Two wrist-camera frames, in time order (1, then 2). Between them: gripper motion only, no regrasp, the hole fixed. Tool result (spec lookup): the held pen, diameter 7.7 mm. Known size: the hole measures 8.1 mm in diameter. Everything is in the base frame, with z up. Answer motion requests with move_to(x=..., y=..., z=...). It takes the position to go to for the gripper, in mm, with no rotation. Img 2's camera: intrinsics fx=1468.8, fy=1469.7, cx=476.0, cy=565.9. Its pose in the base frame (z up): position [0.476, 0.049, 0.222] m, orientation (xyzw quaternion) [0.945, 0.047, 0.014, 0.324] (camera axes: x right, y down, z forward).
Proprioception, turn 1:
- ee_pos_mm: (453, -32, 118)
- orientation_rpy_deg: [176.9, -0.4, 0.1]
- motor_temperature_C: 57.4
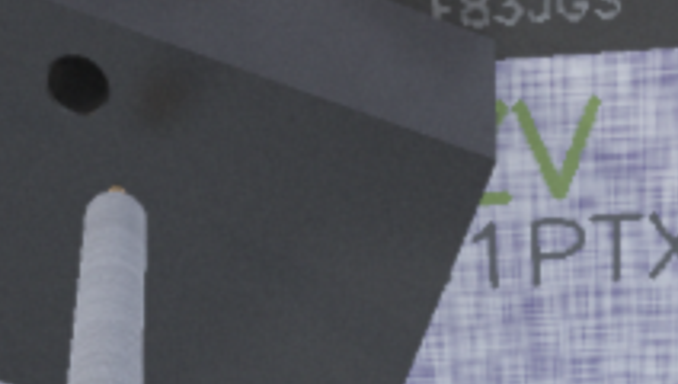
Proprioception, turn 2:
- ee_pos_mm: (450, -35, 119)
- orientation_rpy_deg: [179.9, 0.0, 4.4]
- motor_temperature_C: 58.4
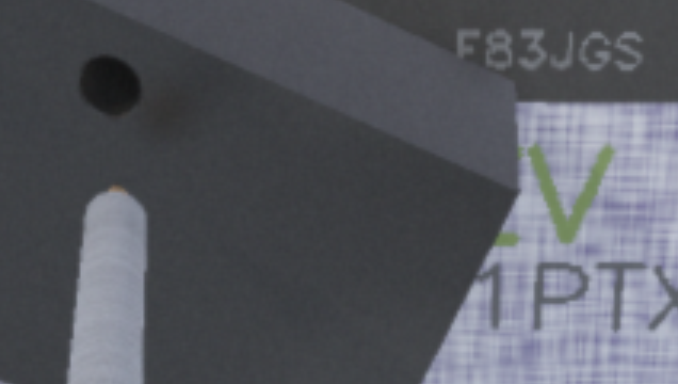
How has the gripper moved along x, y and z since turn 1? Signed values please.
(-3, -3, 1)
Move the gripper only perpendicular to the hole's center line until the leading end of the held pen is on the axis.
move_to(x=448, y=-25, z=119)
